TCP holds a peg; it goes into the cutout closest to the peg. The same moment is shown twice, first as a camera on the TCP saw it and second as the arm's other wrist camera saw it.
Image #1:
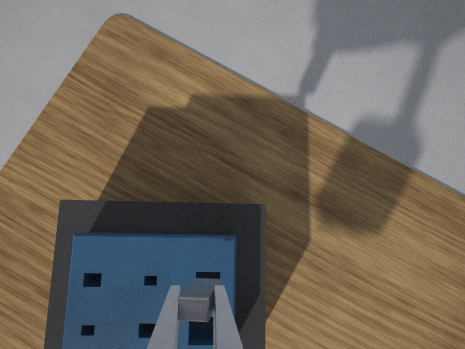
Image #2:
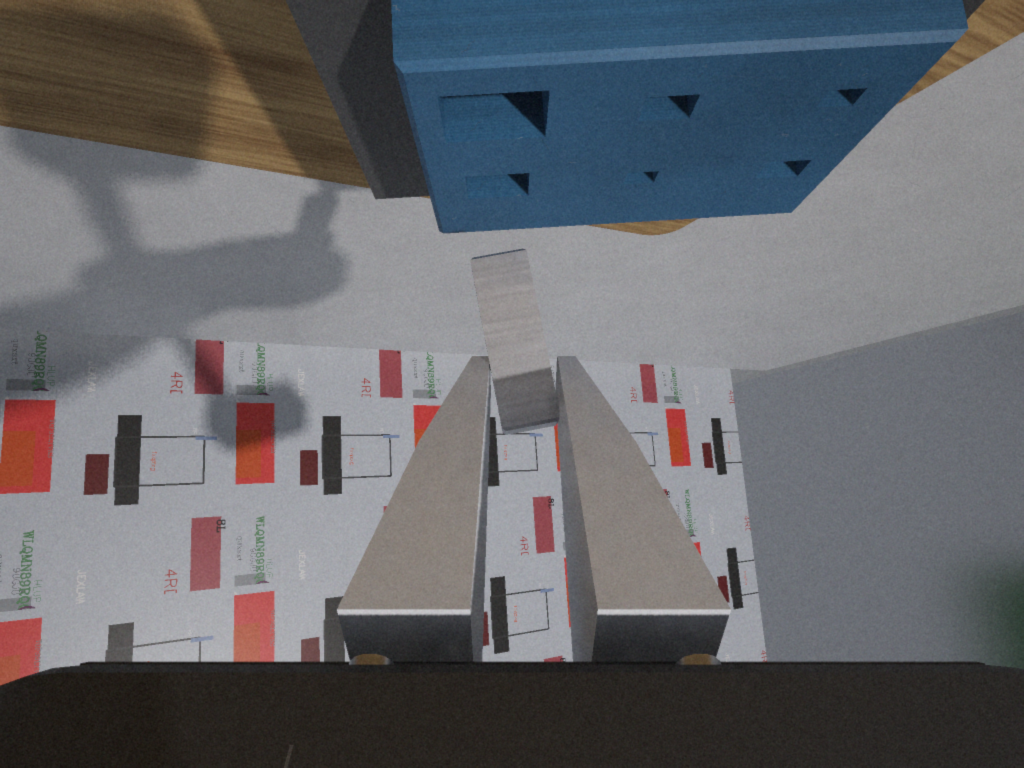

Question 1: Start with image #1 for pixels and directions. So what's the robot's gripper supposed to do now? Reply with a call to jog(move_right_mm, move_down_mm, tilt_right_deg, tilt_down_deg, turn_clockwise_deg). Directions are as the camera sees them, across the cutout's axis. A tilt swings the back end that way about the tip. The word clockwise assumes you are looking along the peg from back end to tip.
jog(-0.9, 0.5, 7, 0, 0)
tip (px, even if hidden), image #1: (208,287)
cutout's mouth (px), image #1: (207,281)
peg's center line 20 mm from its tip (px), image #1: (200,297)
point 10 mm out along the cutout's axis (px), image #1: (207,285)
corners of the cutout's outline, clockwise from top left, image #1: (195,271), (220,271), (219,291), (195,290)
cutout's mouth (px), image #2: (497,186)
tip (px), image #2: (498,259)
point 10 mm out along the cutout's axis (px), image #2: (500,230)
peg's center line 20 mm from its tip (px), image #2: (516,349)
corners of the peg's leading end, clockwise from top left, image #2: (472,257), (522,248), (522,261), (474,269)
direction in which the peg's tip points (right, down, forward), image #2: [-0.19, -0.96, 0.18]
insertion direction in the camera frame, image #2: [-0.06, -0.98, 0.18]
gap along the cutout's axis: 1.63 cm
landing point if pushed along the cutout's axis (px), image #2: (493,187)
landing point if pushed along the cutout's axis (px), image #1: (209,280)
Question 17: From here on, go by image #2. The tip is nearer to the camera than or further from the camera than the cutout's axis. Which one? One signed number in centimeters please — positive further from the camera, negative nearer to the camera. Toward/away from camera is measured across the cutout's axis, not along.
0.05
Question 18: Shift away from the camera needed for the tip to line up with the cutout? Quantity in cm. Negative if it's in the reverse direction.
-0.05
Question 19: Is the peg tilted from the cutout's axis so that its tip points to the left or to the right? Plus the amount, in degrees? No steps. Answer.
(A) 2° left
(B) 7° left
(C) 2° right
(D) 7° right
B
